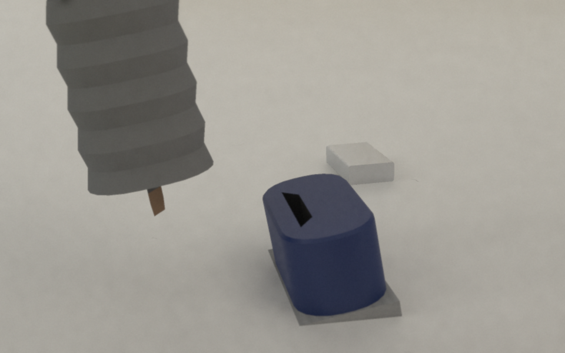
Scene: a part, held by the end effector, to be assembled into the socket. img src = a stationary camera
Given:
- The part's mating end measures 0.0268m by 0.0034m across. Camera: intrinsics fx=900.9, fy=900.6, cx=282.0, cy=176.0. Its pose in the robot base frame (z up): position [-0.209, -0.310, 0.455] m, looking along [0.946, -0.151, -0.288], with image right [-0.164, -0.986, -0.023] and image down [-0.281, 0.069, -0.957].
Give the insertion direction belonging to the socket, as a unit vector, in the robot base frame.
[0.00, -0.16, -0.99]

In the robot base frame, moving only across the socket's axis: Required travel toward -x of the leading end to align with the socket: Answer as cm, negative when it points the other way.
0.29

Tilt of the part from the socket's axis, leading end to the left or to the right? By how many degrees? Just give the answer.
Left, 1°

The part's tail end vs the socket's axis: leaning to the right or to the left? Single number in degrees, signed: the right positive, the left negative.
1

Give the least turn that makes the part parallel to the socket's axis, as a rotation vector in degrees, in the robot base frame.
[-1, -2, 0]

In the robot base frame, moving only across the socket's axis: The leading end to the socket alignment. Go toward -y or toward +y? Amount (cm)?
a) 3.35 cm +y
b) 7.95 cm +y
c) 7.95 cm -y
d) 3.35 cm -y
d

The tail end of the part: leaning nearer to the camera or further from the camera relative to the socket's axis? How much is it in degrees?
Further, 2°
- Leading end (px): x=157, y=202
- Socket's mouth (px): x=298, y=207
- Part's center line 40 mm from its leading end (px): x=120, y=43
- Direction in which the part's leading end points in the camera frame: [0.18, 0.95, 0.27]
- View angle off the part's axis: 74°
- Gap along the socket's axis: 0.86 cm
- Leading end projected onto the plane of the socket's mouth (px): x=164, y=234
